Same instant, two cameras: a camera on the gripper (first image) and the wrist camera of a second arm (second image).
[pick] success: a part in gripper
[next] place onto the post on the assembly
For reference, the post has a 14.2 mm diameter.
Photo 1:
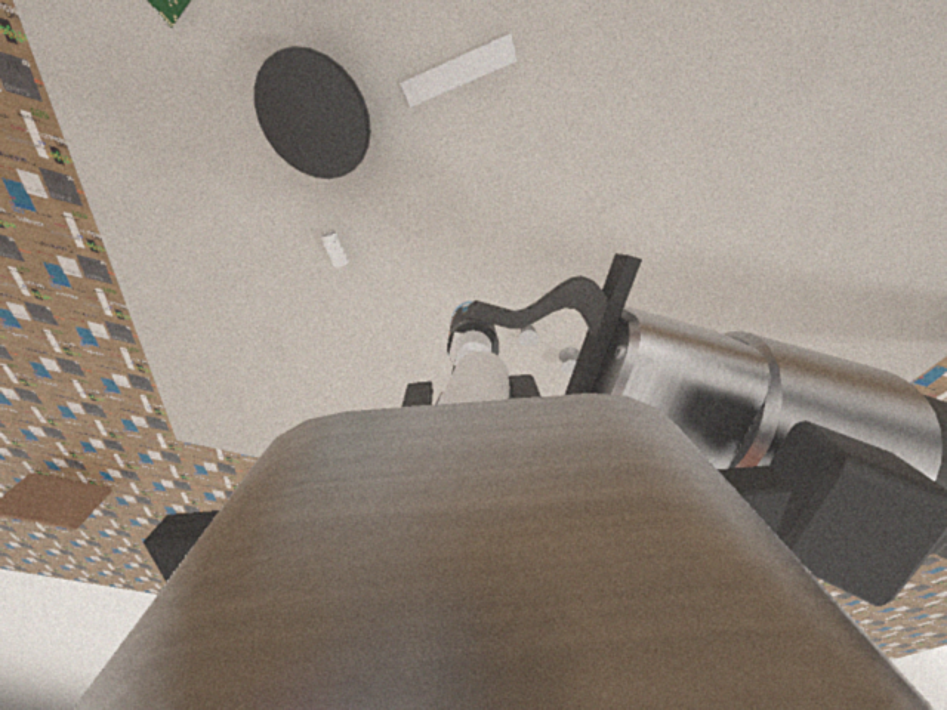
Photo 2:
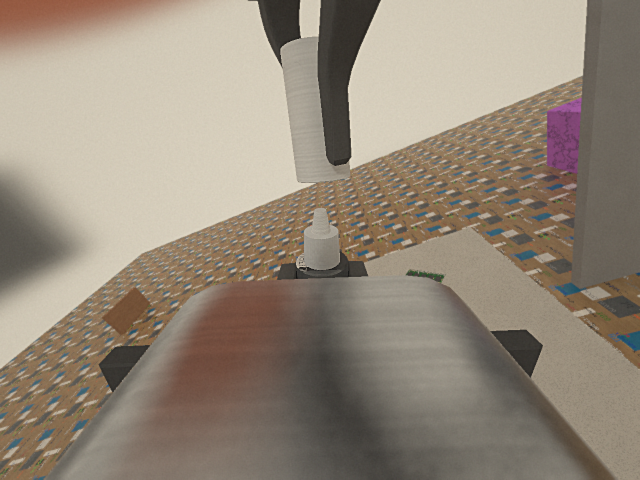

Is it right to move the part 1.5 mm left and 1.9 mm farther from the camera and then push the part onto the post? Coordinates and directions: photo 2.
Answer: No. Tilt the part's back end 4° right and 8° closer to the camera, pivoting on its leading end. Then make that move, and guide it straight on.
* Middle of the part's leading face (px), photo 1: [482, 377]
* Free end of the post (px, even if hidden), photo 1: [474, 367]
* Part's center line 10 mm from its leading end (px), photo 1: [478, 391]
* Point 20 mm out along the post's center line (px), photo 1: [475, 391]
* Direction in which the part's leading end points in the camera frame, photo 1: [0.11, -0.34, 0.93]
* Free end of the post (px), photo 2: [320, 210]
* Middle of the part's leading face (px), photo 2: [323, 178]
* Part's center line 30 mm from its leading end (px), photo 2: [313, 72]
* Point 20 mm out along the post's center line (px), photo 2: [318, 151]
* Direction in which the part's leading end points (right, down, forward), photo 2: [0.09, 0.93, 0.35]
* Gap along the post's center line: 11.6 mm
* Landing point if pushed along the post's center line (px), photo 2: [324, 211]
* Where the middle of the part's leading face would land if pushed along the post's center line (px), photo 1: [480, 364]
